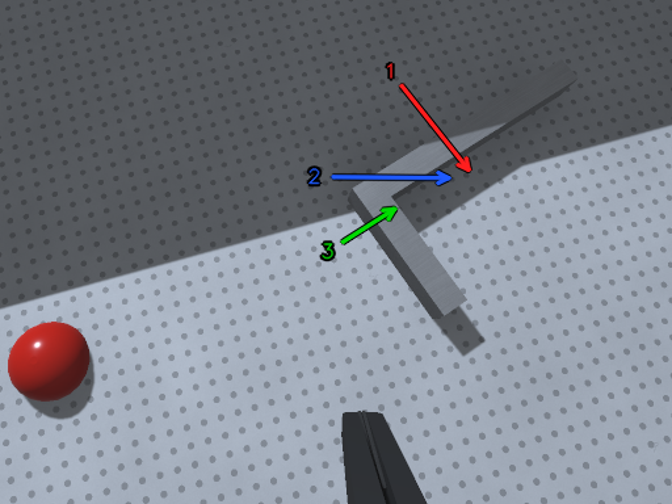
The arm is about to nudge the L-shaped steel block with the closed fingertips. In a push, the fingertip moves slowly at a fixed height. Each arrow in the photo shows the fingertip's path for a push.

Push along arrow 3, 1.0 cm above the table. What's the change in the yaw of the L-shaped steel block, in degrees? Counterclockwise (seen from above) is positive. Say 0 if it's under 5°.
0
